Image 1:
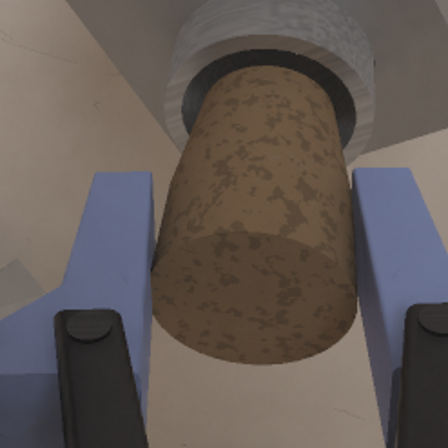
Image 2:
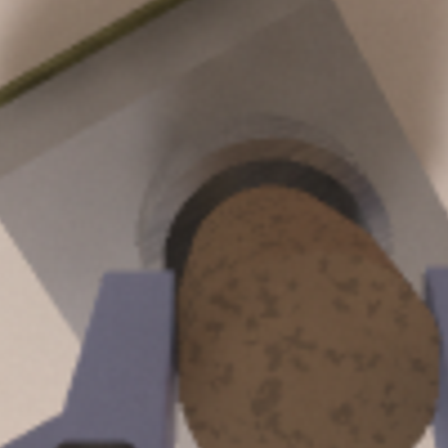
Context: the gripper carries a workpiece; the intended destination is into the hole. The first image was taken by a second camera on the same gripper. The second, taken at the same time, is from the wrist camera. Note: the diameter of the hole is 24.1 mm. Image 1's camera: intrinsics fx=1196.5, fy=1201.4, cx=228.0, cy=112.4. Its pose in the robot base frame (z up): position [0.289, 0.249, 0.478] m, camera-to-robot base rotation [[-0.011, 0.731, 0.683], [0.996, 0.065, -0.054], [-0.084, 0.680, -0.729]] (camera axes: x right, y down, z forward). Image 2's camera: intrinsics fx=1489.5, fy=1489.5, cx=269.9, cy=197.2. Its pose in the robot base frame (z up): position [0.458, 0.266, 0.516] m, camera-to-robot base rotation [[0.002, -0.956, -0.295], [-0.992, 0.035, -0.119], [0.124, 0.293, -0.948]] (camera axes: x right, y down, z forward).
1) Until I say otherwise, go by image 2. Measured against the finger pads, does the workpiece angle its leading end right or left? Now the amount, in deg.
Left, 6 degrees

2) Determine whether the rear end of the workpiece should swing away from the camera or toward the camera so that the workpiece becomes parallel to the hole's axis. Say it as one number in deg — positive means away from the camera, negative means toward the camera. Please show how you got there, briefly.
Leading end at (269, 263)
30 mm back along its center line: (309, 369)
If it were straight, that would be at (309, 369)
The difference has a component of 0.2 px away from the camera
At about 9.68 px/mm, that's 0.2 / 9.68 = 0.0 mm
Its rear end leans asin(0.0 / 30) = 0° that way
Final answer: 0
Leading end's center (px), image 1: (268, 116)
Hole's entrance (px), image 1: (268, 116)
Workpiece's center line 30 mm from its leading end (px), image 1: (252, 288)
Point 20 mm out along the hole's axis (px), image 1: (258, 225)
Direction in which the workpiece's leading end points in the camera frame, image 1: [0.09, -0.68, 0.73]
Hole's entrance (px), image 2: (269, 261)
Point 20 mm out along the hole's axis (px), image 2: (293, 327)
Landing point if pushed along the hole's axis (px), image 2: (269, 262)
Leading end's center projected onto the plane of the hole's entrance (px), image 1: (268, 115)

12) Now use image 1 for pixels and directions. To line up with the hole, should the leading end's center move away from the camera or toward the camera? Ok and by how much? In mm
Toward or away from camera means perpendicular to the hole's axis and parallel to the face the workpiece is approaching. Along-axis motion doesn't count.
Away, 0.2 mm
